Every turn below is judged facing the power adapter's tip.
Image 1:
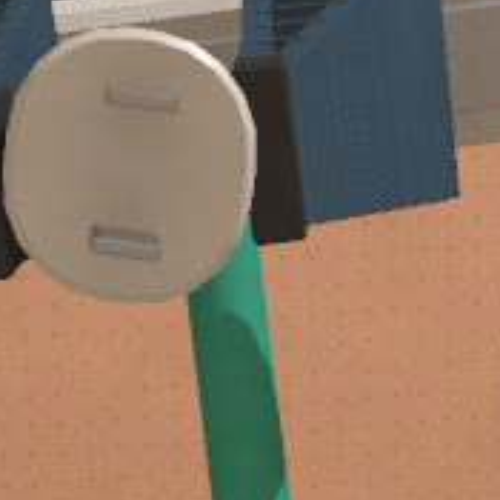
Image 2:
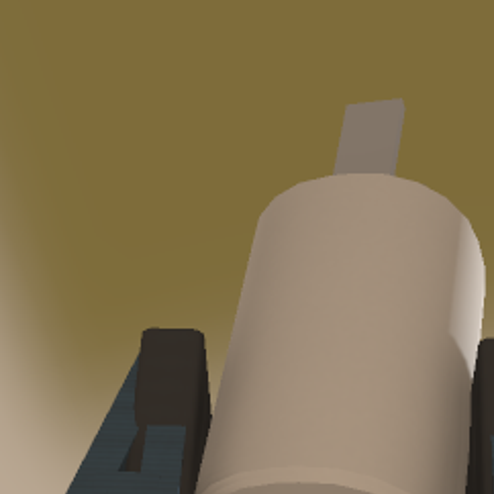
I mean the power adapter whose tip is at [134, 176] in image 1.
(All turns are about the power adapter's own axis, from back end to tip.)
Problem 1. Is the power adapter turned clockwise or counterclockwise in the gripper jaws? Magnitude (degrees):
Clockwise, 15 degrees

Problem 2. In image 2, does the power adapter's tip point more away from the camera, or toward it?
Away

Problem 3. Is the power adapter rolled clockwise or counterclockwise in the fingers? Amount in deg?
Clockwise, 15 degrees
